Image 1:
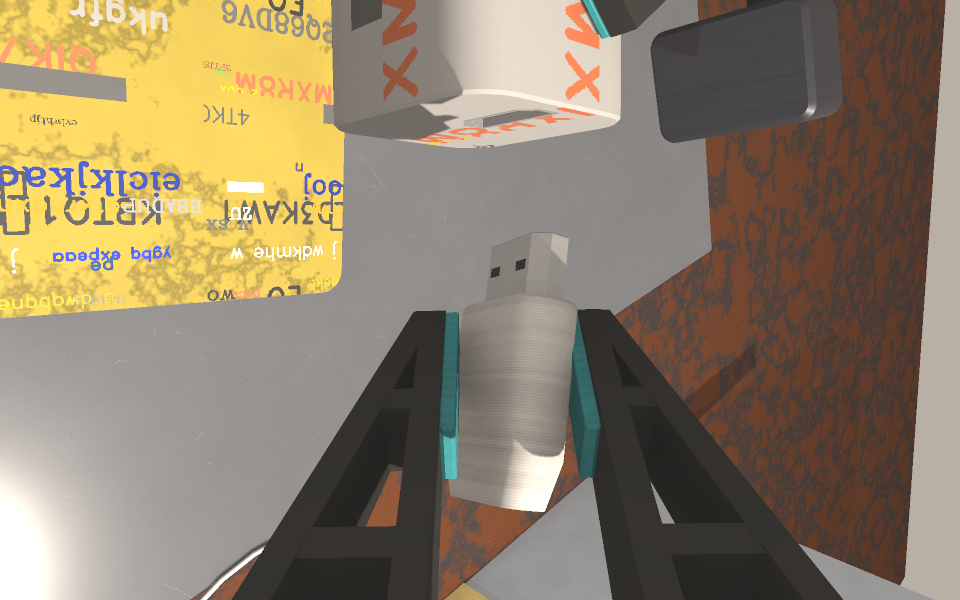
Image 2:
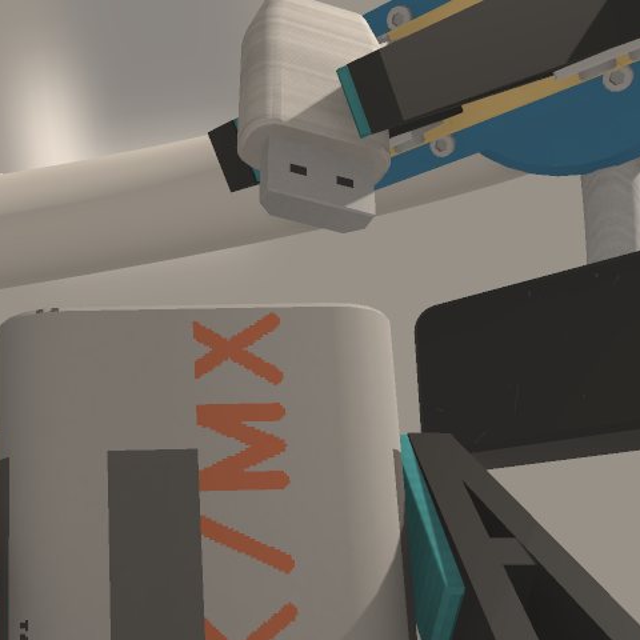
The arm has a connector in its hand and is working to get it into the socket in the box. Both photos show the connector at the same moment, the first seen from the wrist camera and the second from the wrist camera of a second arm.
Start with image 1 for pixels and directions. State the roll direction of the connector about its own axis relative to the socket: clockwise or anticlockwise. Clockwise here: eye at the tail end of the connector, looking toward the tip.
Anticlockwise
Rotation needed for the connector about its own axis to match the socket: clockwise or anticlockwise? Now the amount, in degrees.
Clockwise, 13°
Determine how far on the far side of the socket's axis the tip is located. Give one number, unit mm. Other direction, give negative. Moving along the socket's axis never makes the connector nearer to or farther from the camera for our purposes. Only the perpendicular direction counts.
-10.4
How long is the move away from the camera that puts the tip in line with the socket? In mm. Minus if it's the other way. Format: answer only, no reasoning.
+10.4
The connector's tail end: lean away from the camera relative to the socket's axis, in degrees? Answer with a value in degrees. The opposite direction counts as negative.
-17
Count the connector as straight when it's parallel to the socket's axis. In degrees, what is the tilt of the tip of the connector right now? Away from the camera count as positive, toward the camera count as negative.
+17°
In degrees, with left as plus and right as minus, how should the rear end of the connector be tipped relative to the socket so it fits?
-7°
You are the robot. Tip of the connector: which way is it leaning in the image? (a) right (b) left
a
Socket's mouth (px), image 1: (504, 118)
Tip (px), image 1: (524, 243)
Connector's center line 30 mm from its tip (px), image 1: (499, 464)
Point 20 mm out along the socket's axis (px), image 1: (505, 250)
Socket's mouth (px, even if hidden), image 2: (253, 355)
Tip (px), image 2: (314, 214)
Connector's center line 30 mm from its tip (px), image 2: (312, 46)
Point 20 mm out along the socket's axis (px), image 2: (244, 188)
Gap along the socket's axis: 19.1 mm
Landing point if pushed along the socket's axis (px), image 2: (325, 366)
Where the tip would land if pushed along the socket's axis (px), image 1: (523, 103)
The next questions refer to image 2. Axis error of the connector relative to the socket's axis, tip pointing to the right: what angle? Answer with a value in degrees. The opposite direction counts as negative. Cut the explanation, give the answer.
-3
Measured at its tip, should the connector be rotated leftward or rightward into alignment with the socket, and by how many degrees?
Rightward, 3°
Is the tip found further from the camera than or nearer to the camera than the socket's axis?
Further
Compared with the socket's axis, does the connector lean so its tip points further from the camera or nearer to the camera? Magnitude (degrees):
Nearer, 18°
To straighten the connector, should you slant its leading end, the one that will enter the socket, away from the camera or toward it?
away
